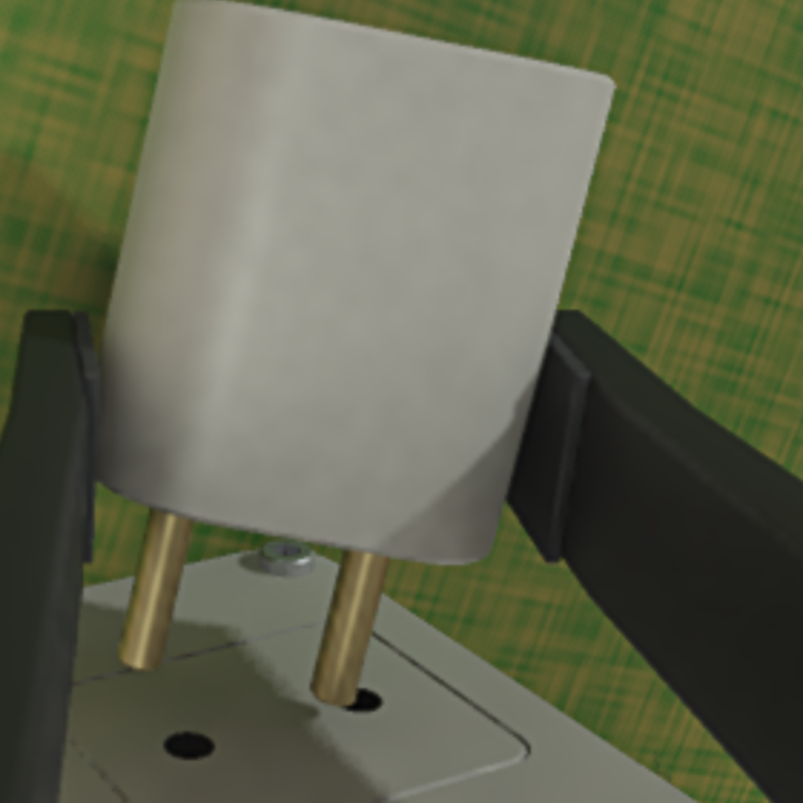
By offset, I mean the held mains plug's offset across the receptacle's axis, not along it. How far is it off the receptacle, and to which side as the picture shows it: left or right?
3.9 mm to the left
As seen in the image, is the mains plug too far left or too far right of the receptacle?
Too far left
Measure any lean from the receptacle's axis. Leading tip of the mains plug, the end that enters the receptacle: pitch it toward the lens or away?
Away
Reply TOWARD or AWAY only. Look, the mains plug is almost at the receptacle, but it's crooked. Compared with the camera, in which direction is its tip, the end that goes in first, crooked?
TOWARD
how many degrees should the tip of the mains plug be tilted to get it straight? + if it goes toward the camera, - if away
-8°
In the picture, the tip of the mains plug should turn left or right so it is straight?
right
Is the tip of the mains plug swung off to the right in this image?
No.
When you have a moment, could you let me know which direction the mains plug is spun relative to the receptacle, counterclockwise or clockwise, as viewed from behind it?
Clockwise
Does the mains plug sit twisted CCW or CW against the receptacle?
It sits twisted 22° CW.
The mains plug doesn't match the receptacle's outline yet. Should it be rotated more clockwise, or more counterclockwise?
It should be rotated more counterclockwise.
